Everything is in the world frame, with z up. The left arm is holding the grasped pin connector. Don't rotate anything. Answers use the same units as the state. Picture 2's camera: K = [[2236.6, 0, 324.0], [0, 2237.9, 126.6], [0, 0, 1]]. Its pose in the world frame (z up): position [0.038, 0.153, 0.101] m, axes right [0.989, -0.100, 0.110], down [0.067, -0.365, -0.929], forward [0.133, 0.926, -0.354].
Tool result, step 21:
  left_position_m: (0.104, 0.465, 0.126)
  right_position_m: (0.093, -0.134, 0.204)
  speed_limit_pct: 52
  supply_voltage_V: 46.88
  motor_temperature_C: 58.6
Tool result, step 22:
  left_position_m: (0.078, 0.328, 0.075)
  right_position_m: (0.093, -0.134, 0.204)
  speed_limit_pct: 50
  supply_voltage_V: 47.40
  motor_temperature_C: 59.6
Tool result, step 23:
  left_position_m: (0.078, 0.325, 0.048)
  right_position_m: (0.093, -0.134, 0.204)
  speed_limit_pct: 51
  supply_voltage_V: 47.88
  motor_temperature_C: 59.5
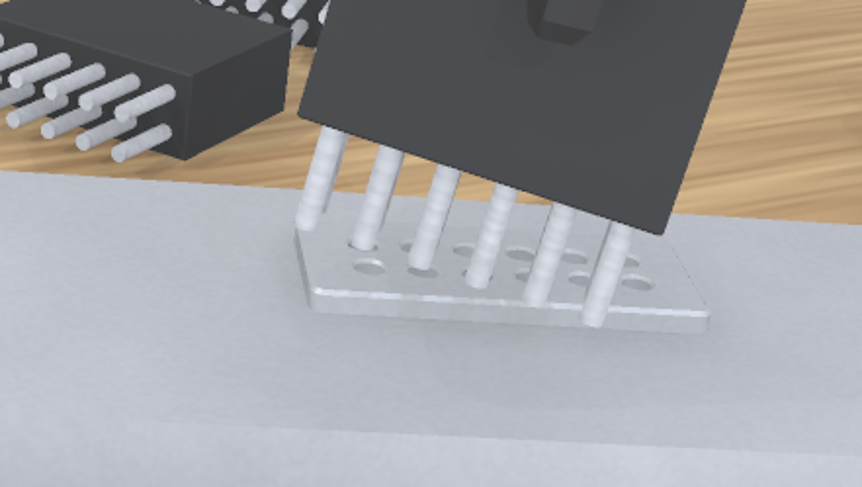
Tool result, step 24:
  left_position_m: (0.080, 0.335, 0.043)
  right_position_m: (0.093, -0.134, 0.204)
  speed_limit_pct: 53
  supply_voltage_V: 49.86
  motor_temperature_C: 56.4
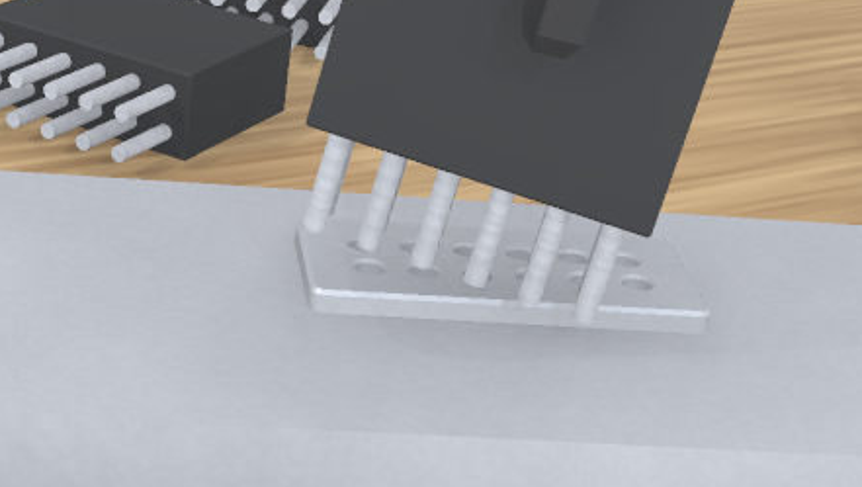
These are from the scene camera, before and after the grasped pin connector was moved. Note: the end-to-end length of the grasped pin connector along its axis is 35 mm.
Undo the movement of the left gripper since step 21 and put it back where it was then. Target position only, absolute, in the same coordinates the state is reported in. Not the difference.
(0.104, 0.465, 0.126)
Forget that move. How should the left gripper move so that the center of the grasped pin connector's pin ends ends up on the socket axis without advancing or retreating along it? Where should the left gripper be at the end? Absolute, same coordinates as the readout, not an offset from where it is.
(0.086, 0.341, 0.043)
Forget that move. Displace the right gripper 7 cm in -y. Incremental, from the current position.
(0.000, -0.070, 0.000)
